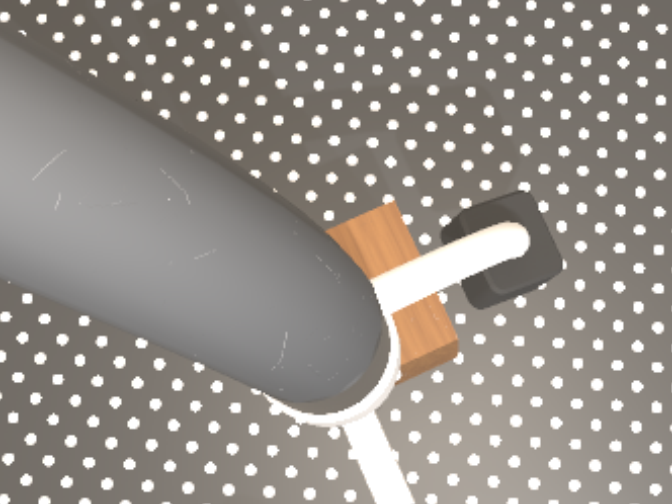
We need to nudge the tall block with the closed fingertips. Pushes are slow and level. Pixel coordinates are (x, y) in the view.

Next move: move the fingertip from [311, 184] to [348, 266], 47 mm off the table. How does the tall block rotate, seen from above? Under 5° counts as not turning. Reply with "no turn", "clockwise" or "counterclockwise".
counterclockwise
